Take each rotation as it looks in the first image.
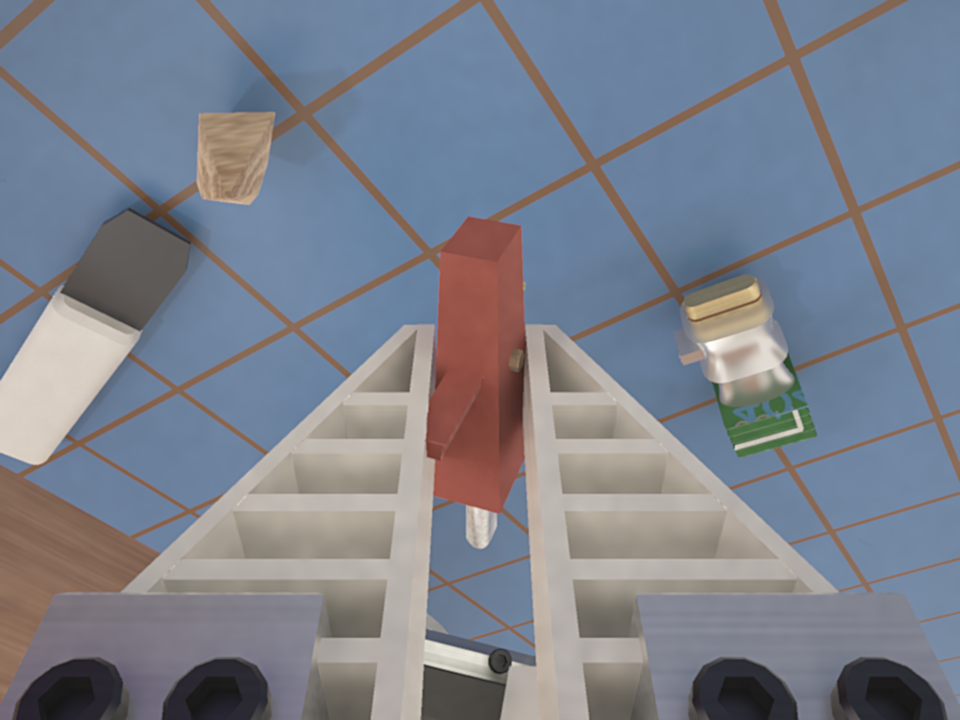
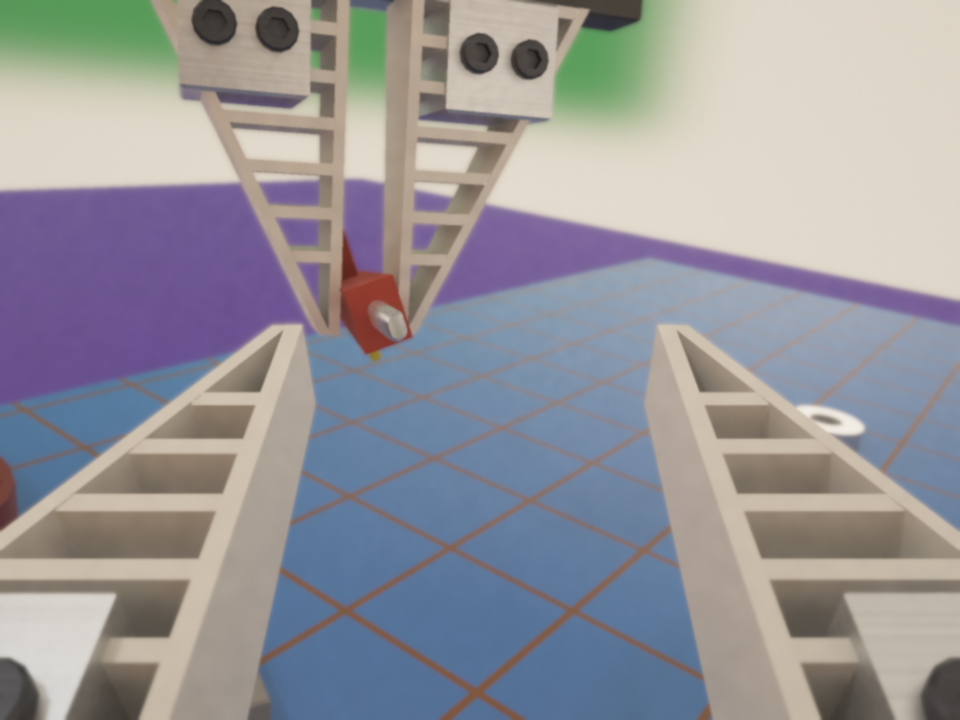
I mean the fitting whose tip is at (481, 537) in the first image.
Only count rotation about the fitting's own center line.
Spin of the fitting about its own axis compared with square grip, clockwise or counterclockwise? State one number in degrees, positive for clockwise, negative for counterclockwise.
20
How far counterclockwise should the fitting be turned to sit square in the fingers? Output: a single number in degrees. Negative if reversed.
20
